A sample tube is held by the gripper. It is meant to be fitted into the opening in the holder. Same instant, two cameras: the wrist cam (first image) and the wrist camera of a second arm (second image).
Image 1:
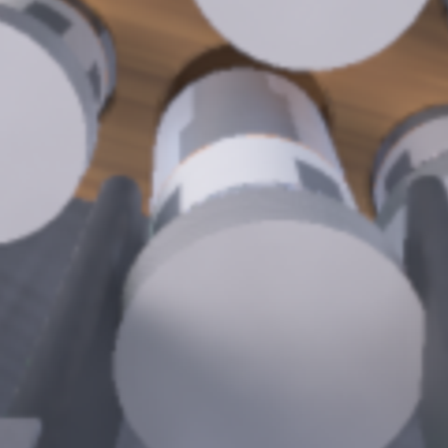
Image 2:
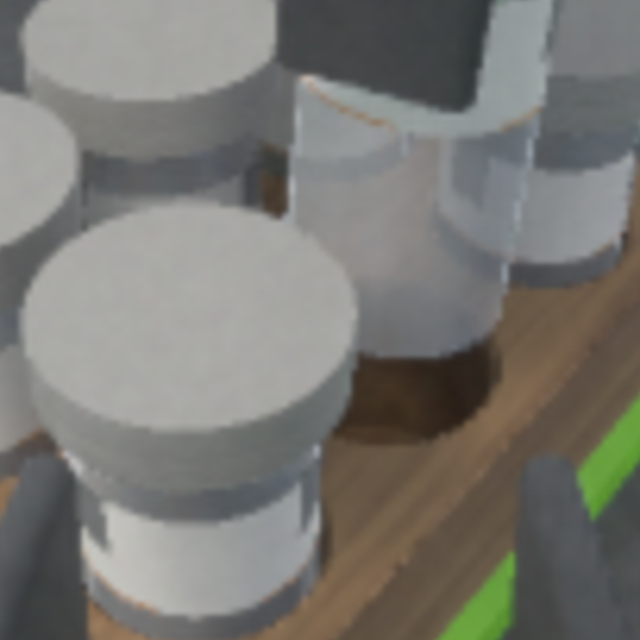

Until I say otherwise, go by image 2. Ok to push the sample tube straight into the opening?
Not yet. Swing the sample tube's tail end 3 deg left and 5 deg towards the camera, pivoting on its tip. Then push it straight in.
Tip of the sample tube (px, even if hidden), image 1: [242, 150]
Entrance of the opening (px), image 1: [245, 127]
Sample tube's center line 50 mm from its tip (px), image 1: [264, 302]
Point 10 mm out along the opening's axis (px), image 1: [242, 146]
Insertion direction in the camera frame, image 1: [0.00, -0.36, 0.93]
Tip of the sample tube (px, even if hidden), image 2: [390, 295]
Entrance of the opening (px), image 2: [383, 358]
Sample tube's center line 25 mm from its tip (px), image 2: [416, 120]
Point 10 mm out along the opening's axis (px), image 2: [388, 300]
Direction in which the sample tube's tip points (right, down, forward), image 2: [-0.09, 0.72, 0.68]
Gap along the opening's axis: 10.9 mm
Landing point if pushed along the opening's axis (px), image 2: [385, 358]
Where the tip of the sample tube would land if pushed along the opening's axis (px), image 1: [245, 128]
